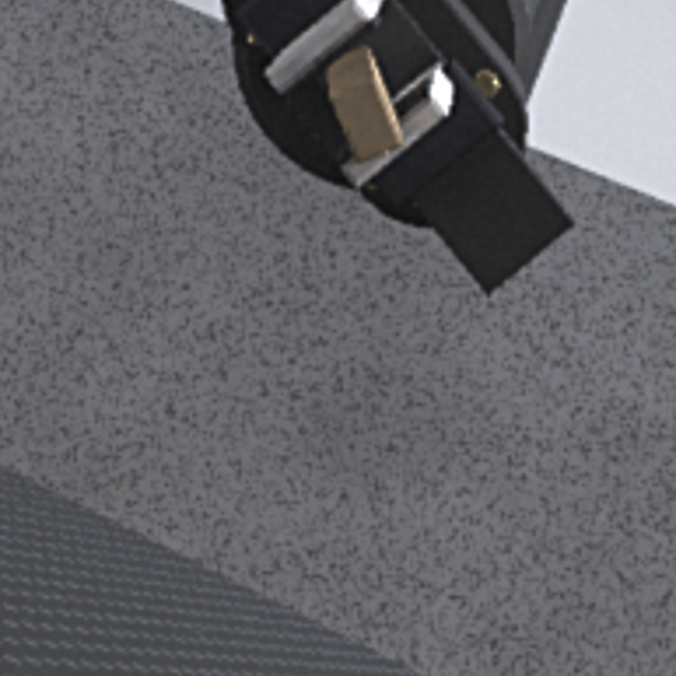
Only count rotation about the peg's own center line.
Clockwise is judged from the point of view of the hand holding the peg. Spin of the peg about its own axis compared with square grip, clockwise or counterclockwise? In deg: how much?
16.7° counterclockwise
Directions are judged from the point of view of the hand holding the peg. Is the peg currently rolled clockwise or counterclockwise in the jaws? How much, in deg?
16.7° counterclockwise
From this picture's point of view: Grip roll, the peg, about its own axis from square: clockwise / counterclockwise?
clockwise
